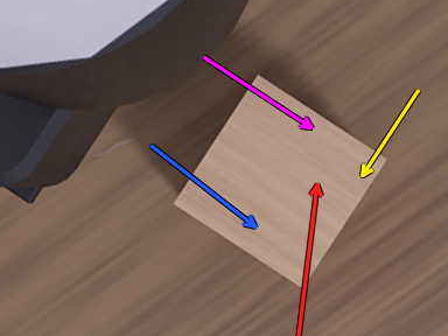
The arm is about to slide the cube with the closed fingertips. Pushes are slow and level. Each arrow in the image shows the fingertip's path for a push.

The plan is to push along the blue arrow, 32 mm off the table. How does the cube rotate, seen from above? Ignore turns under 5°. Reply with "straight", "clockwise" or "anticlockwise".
anticlockwise
